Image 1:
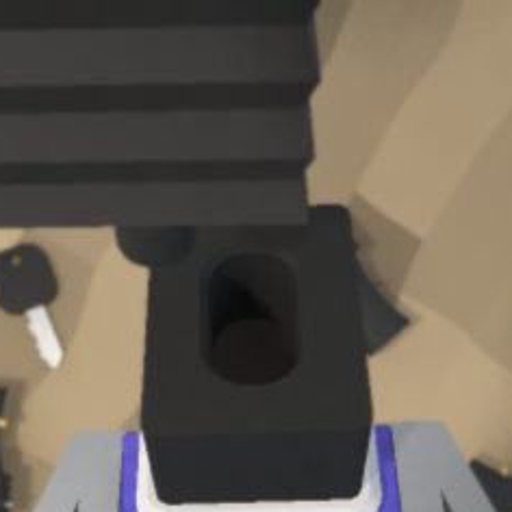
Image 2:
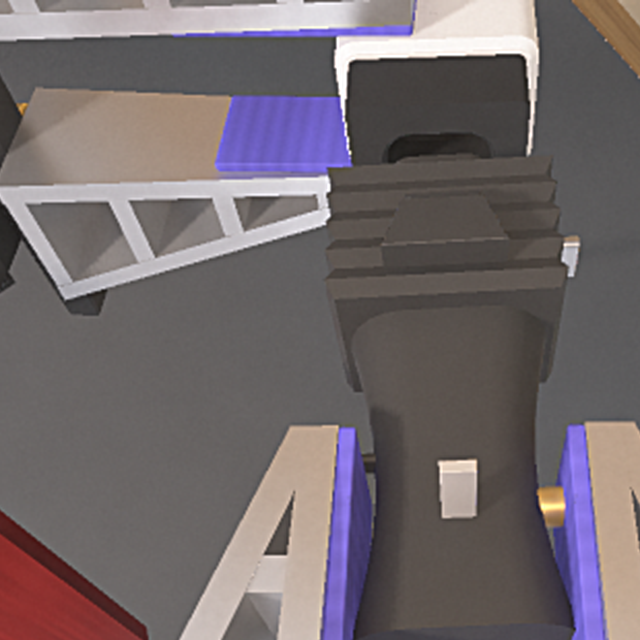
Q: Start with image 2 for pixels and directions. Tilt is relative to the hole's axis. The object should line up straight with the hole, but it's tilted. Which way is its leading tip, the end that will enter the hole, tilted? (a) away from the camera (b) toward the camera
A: b

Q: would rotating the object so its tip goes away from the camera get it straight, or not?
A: yes

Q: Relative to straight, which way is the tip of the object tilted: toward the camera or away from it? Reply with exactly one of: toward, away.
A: toward

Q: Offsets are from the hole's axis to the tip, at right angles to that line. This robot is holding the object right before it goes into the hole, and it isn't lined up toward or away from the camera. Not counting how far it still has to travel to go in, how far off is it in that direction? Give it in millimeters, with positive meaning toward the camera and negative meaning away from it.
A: +5.5 mm

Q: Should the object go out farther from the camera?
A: Yes

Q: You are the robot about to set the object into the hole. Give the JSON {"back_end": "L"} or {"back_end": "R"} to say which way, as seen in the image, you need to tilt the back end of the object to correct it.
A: {"back_end": "L"}

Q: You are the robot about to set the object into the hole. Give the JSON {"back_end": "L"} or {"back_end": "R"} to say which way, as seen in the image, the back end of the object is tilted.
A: {"back_end": "R"}
